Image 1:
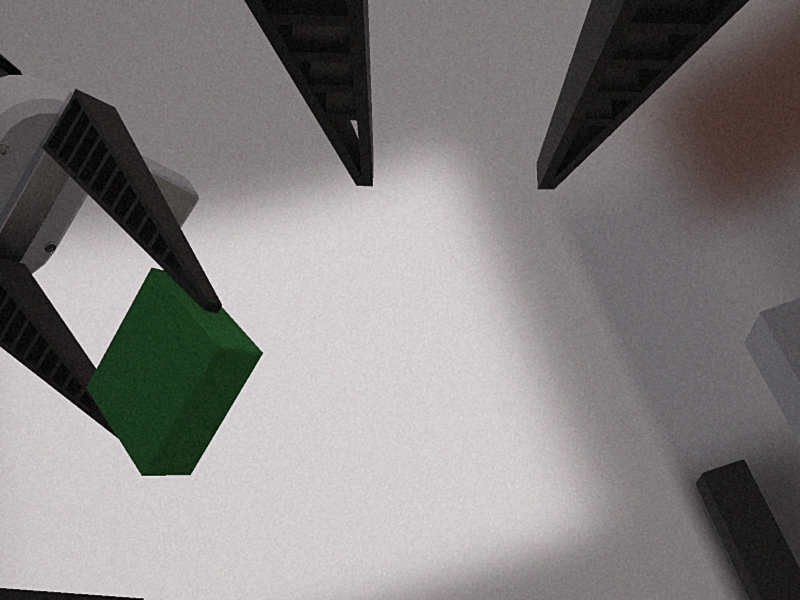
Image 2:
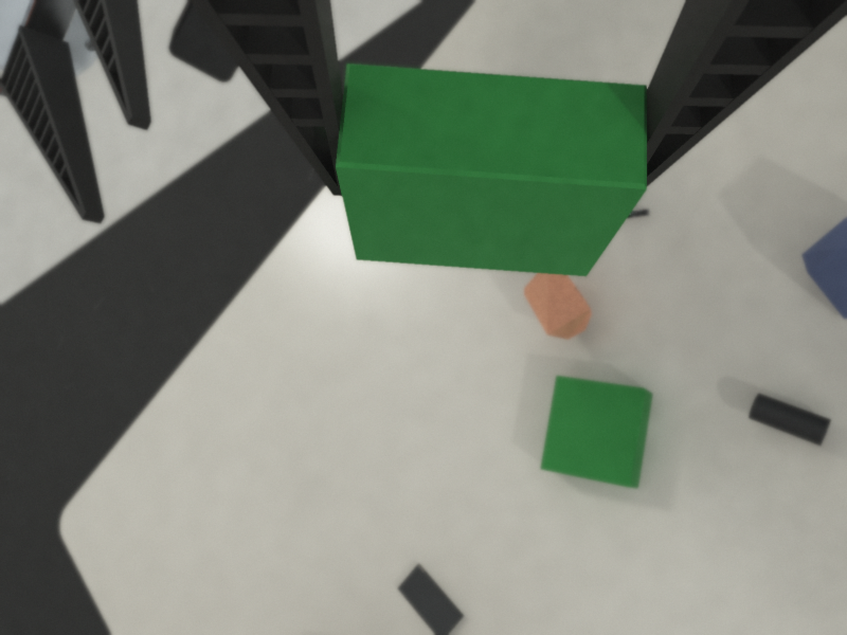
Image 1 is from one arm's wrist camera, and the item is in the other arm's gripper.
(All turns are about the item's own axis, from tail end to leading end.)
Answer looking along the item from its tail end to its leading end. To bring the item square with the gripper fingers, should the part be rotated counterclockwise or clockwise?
Counterclockwise
